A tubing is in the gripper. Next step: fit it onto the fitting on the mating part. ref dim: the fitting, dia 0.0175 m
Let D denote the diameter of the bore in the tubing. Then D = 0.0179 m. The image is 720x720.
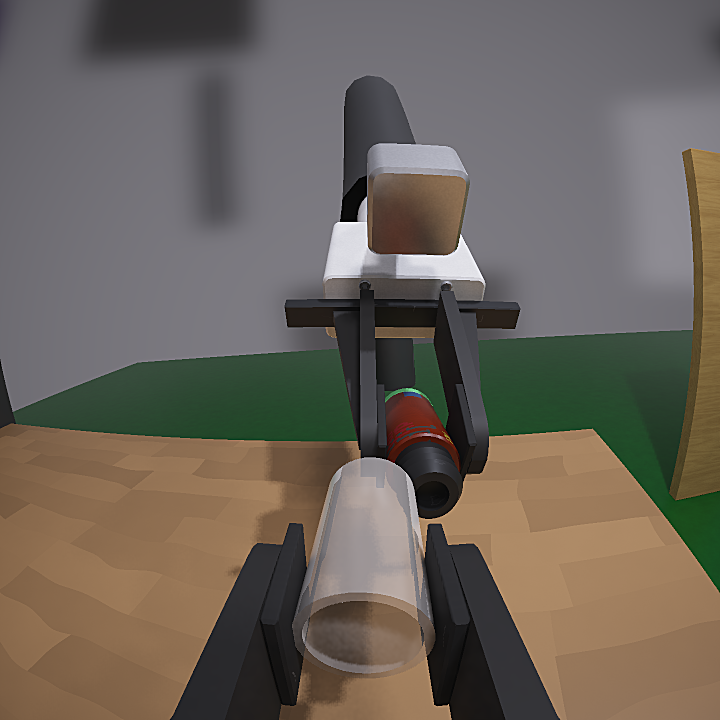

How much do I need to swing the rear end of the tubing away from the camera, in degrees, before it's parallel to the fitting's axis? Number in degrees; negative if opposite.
0.5
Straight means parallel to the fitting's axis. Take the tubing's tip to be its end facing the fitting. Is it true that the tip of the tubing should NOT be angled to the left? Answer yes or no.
no
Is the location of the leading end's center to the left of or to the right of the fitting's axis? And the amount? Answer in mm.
14.8 mm left
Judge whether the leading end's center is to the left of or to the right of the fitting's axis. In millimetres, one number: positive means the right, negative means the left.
-14.8
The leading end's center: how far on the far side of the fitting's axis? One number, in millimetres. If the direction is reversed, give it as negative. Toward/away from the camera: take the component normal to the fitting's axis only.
-3.5
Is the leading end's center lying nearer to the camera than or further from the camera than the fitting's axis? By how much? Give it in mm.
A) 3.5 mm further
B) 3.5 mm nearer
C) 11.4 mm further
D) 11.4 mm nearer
B
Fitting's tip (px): (432, 496)
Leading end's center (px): (371, 495)
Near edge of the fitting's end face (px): (428, 472)
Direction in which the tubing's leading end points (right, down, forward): [0.04, -0.17, 0.98]
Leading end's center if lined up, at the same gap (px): (432, 497)
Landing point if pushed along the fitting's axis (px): (371, 494)
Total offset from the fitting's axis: 15.2 mm
